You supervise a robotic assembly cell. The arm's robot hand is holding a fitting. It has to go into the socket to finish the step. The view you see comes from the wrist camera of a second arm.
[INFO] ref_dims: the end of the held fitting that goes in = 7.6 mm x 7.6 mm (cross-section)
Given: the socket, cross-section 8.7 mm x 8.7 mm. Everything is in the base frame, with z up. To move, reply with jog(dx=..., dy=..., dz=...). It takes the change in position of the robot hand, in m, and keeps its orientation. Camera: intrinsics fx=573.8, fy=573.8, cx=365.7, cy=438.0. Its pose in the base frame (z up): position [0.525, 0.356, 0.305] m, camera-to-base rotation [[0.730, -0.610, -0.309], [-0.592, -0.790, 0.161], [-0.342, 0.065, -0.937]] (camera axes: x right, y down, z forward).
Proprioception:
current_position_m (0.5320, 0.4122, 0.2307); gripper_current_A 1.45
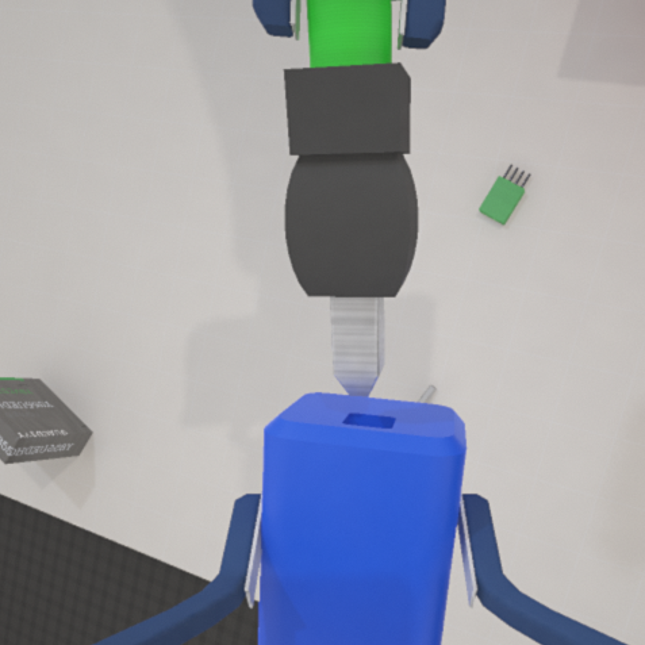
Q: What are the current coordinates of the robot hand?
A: (0.5320, 0.4122, 0.2307)
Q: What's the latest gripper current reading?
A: 1.45 A
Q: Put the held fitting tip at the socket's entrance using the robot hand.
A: jog(dx=-0.0025, dy=-0.0042, dz=-0.0029)
